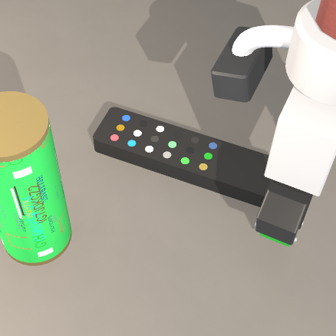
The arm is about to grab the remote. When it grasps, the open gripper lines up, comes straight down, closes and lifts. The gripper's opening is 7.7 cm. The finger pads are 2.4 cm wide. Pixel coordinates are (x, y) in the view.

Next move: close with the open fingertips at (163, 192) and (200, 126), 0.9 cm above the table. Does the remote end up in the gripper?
Yes
